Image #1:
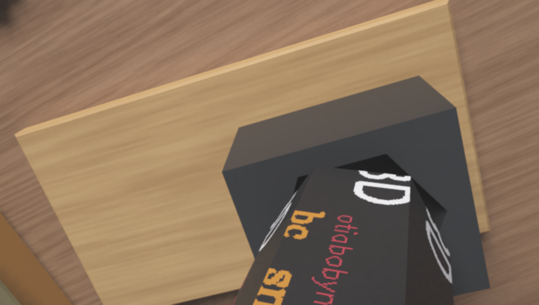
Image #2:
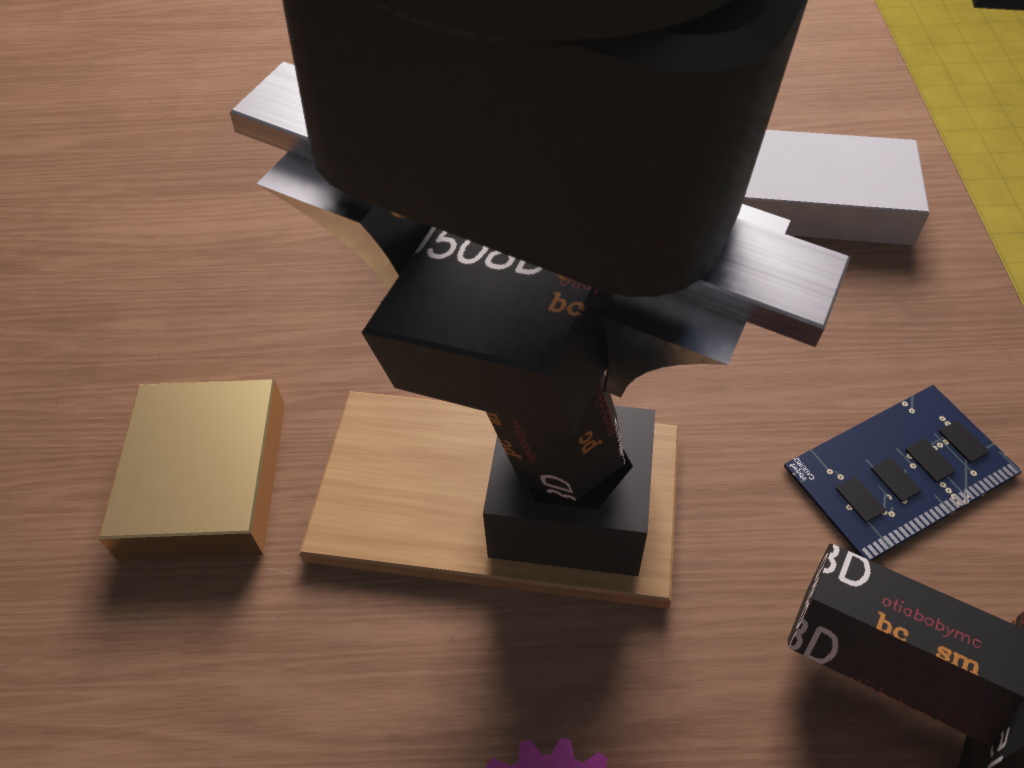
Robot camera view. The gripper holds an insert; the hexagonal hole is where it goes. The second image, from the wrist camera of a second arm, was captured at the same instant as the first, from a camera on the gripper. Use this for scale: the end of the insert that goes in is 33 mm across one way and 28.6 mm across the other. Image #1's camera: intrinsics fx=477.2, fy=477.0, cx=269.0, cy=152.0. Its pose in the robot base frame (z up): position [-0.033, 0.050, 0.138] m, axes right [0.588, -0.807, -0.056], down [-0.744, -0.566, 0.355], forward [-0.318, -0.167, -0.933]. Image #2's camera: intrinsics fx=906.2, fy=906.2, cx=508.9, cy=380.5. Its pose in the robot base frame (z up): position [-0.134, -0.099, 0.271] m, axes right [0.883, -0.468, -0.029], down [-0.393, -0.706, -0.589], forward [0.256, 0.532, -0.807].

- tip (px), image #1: [356, 238]
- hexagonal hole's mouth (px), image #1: [360, 231]
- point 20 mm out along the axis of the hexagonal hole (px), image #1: [375, 297]
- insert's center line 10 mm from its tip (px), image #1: [349, 272]
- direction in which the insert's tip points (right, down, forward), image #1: [0.28, -0.41, 0.87]
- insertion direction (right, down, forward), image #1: [0.06, -0.35, 0.93]
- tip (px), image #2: [569, 448]
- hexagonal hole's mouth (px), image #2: [572, 459]
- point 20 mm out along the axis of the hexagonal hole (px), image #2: [574, 419]
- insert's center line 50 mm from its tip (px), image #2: [524, 332]
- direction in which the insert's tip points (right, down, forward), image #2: [0.26, 0.60, 0.76]
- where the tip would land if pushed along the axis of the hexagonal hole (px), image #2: [569, 456]
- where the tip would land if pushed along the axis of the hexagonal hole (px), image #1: [354, 228]
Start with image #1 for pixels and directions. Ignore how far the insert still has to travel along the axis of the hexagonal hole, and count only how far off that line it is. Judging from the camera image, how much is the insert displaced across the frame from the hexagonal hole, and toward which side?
1.0 mm toward the left
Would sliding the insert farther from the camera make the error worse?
No
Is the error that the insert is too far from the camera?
No
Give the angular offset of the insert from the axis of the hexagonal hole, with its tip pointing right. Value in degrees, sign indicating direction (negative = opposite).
13
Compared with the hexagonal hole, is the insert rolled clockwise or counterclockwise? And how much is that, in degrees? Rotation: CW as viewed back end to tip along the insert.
clockwise, 18°
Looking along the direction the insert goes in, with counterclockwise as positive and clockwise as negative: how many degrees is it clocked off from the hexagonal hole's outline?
-18°
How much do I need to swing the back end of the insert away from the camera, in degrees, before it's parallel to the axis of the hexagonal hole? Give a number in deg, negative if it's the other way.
-1
